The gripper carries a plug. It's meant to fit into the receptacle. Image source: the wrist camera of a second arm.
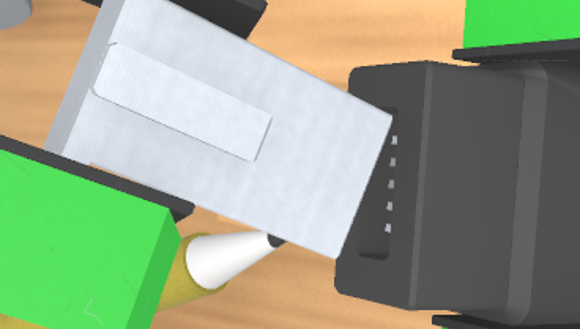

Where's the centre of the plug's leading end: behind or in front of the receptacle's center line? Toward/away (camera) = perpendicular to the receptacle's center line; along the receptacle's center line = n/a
In front
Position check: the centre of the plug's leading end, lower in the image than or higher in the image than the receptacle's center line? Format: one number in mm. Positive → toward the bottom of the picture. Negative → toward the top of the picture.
0
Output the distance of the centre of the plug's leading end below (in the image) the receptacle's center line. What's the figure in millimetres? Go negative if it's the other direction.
0
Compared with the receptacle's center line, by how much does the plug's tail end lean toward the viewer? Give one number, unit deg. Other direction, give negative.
0
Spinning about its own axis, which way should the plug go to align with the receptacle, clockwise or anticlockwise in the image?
It should go anticlockwise.
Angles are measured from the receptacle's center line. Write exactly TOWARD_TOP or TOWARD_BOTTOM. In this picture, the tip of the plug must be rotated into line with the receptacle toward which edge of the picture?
TOWARD_TOP
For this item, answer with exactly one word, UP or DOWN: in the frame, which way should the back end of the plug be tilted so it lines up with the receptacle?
DOWN
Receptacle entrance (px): (377, 183)
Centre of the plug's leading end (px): (354, 185)
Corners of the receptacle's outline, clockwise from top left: (367, 107), (399, 106), (388, 261), (356, 255)
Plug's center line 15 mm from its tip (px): (202, 116)
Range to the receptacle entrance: 9.1 cm
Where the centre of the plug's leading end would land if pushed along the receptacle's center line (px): (395, 188)
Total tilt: 17 degrees
